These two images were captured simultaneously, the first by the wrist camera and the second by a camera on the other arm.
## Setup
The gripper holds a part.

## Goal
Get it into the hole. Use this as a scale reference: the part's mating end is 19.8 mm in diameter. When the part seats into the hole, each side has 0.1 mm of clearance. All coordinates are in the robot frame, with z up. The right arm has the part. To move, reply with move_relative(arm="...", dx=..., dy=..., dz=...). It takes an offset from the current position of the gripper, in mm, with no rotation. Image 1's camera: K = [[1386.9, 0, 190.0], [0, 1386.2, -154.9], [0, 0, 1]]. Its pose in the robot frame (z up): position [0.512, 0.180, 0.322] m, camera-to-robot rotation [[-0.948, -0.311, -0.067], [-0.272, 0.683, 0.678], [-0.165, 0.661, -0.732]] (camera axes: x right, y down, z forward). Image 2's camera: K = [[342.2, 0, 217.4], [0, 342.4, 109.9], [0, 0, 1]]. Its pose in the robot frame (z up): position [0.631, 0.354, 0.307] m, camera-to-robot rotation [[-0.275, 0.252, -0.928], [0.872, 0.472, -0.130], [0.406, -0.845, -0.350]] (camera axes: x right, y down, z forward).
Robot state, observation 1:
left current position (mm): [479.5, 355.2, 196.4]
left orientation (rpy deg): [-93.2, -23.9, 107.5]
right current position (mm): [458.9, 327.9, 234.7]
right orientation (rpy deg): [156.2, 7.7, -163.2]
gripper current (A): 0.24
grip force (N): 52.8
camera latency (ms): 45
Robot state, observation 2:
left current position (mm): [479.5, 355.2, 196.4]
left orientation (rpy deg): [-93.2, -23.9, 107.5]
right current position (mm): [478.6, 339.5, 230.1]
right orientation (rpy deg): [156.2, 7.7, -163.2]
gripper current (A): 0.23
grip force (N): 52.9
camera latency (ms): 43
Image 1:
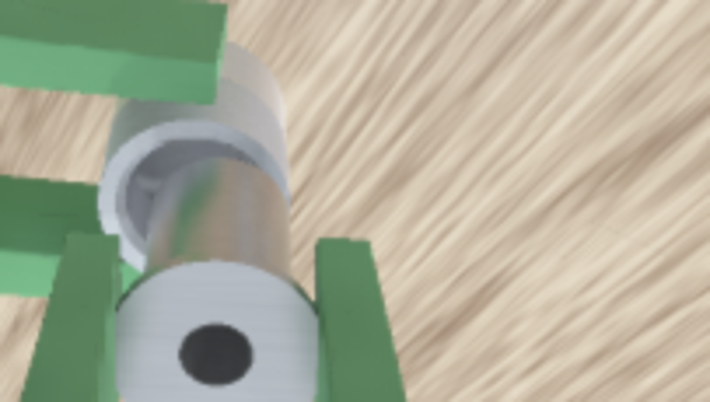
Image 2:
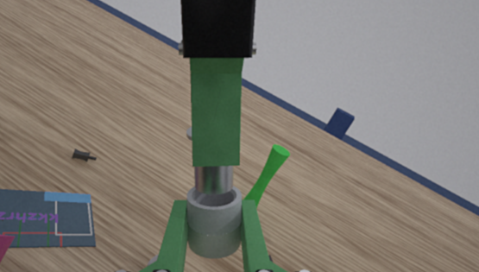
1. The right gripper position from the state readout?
[478.6, 339.5, 230.1]
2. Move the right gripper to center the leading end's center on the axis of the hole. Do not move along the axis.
move_relative(arm="right", dx=3.6, dy=1.1, dz=0.5)
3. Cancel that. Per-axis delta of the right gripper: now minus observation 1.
[19.7, 11.6, -4.6]
